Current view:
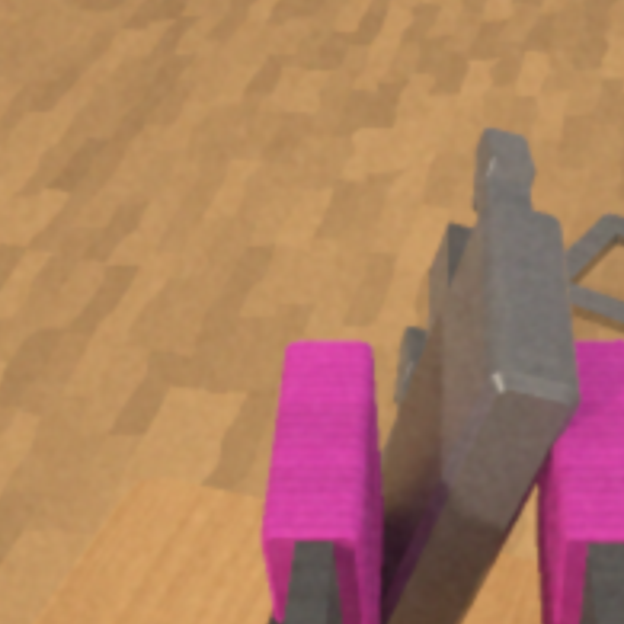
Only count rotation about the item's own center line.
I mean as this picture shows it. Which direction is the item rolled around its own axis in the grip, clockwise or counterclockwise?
clockwise
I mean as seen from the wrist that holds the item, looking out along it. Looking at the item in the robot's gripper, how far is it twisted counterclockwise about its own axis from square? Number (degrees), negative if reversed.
-18
